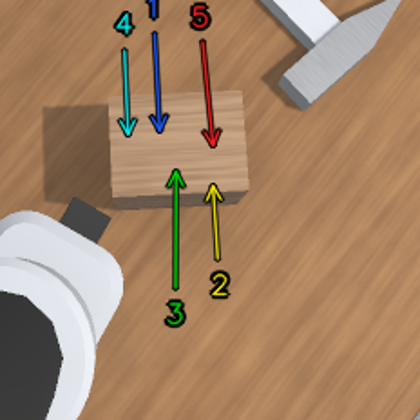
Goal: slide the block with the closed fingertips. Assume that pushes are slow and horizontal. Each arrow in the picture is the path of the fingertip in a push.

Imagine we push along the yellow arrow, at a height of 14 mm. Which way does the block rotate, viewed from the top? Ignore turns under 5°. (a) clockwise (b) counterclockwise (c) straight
b
